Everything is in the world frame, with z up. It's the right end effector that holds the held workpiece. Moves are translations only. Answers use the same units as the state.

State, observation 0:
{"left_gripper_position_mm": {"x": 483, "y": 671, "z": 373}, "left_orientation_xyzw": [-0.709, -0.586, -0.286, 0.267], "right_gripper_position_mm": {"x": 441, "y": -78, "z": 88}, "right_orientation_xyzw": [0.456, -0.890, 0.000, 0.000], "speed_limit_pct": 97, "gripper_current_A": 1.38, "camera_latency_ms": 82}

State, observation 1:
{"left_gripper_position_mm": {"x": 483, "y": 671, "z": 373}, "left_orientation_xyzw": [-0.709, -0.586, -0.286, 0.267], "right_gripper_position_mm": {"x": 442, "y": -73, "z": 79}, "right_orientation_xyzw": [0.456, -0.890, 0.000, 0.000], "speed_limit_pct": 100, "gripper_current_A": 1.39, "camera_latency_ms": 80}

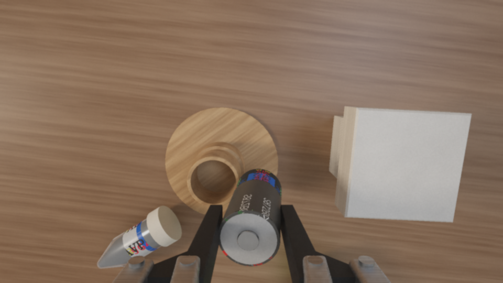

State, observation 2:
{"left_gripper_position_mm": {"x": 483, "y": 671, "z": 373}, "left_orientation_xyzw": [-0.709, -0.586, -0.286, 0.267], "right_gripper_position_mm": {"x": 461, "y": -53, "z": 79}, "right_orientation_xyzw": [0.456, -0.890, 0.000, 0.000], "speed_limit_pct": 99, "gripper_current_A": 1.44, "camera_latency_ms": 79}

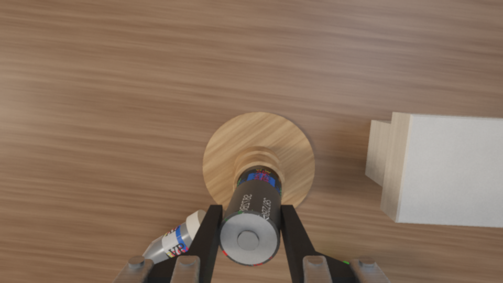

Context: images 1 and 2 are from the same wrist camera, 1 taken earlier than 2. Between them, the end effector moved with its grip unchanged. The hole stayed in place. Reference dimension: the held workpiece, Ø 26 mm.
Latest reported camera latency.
79 ms
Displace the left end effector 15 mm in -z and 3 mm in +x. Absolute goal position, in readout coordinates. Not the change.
{"x": 486, "y": 671, "z": 358}
